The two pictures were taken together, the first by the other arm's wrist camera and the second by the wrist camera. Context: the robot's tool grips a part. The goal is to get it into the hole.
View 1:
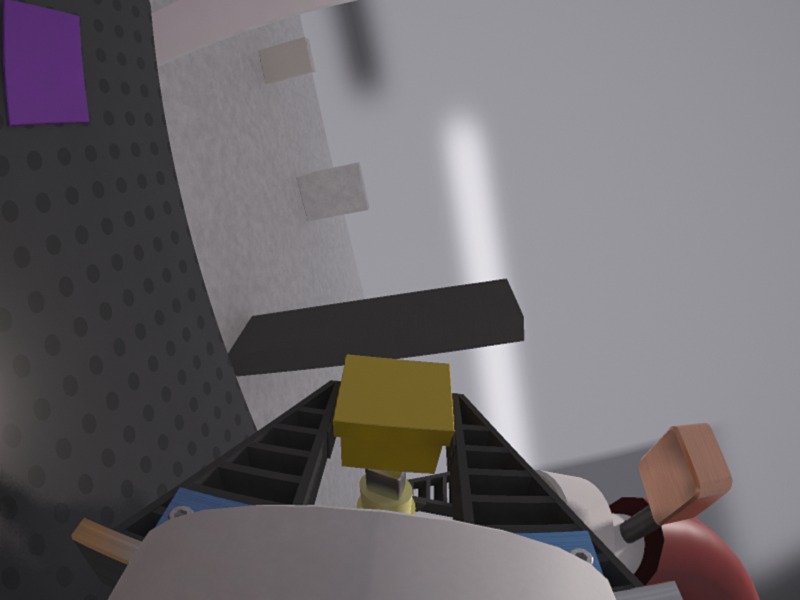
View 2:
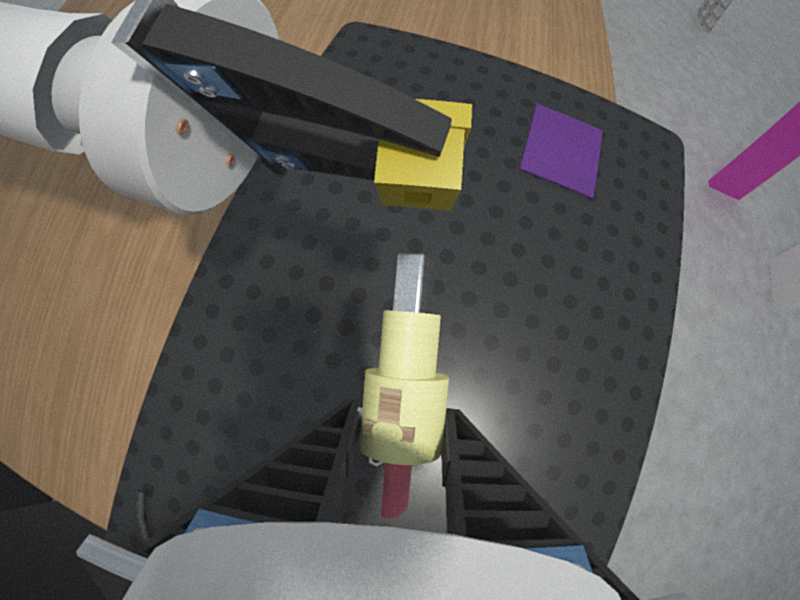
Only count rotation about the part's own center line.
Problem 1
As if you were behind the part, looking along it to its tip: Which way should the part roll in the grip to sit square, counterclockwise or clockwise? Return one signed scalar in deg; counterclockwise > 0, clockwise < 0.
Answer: -18

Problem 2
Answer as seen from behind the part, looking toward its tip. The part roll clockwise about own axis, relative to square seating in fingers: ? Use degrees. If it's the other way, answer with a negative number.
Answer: -18
